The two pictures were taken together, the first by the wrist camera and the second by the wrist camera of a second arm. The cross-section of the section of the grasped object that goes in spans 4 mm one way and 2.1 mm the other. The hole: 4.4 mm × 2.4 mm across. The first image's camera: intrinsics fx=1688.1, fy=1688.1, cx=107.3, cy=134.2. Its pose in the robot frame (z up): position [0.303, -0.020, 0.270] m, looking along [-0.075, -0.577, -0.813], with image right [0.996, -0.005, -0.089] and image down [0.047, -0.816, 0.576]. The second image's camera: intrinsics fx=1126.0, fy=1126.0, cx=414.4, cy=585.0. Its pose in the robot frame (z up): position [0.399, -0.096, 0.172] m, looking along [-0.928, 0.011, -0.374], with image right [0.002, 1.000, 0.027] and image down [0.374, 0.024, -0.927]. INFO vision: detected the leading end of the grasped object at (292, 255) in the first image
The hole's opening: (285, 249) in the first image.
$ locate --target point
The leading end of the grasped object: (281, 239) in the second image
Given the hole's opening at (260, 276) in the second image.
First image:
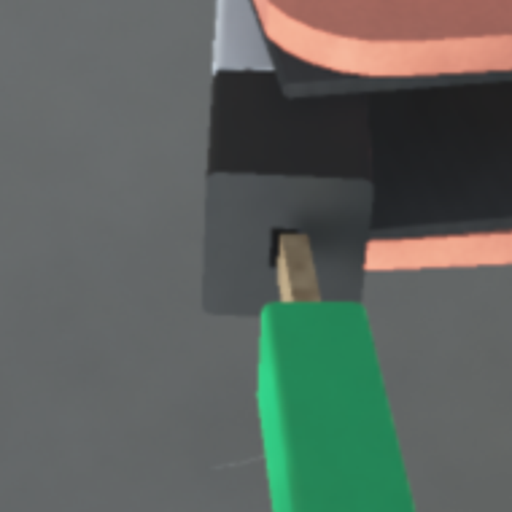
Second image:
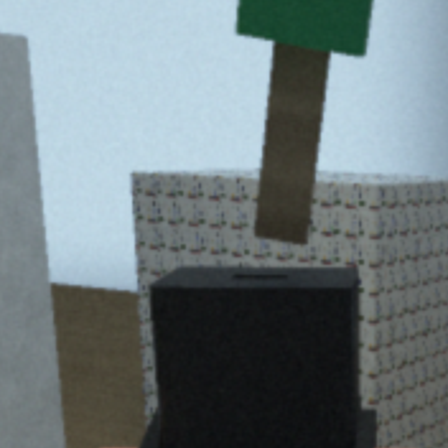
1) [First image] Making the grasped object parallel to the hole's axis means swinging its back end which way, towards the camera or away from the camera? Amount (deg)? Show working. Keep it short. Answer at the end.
If it were straight, the grasped object would be seen about 40° from end-on
It's seen about 32° from end-on
Its back end leans 40 - 32 = 8° towards the camera, so its leading end points away from the camera
So: Away, 8°

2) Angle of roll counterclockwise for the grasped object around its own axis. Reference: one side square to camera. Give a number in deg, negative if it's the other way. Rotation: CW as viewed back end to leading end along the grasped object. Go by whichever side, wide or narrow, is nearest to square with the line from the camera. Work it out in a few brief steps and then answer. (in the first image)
Across its leading end, its midline runs from (279, 255) to (305, 255)
Square to the camera, that would run from (279, 258) to (305, 253)
So it's rolled about 12° clockwise
So: -12

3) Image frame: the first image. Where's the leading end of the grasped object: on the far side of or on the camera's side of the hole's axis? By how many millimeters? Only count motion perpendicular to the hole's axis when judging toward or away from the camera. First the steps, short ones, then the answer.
The first image: leading end at (292, 255), hole at (285, 249)
The second image: leading end at (281, 239), hole at (260, 276)
Let g be the gap along the axis, d the offset away from the first image's camera, and s the offset to the right in the first image
s ≈ 0.6 mm
In the first image it looks 0.5 mm out along the axis: 0.65 g + 0.76 d = 0.5
In the second image it looks 2.8 mm out along the axis: 0.99 g + 0.01 d - 0.12 s = 2.8
Solving: g = 2.9 mm, d = -1.8 mm
So: Camera's side, 1.8 mm

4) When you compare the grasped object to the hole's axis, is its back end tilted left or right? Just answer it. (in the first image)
Right
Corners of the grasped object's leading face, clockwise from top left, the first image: (280, 233), (307, 233), (304, 277), (278, 277)
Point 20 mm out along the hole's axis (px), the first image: (284, 427)
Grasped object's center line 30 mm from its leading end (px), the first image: (337, 497)
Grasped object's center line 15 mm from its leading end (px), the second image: (304, 27)
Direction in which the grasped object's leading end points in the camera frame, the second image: [-0.17, 0.88, 0.45]
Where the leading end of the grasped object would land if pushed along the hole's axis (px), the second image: (282, 277)
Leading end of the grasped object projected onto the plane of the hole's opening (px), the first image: (292, 232)
